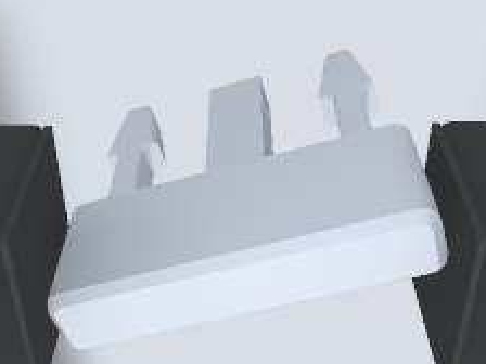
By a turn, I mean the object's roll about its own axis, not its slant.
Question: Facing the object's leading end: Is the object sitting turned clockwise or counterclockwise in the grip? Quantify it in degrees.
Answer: clockwise, 17 deg
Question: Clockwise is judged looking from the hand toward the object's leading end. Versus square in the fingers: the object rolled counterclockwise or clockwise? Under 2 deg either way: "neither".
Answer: counterclockwise
